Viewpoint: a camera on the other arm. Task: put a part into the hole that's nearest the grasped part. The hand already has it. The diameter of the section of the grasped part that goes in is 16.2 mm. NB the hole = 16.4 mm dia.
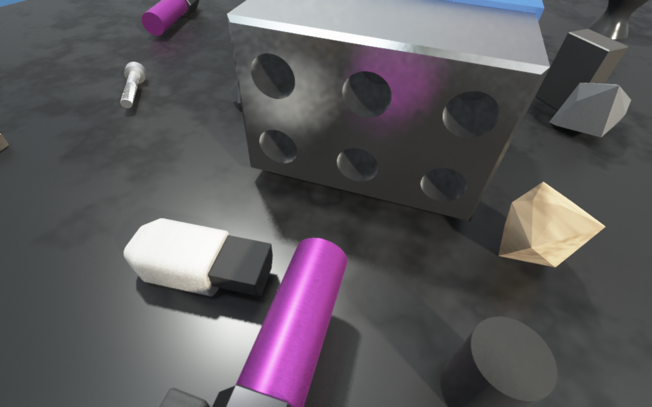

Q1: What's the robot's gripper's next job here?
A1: It's lined up and straight, so push it straight in.
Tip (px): (321, 255)
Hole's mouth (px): (357, 165)
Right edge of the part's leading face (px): (346, 265)
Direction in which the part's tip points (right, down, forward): [0.28, -0.67, 0.68]
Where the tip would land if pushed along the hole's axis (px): (357, 165)
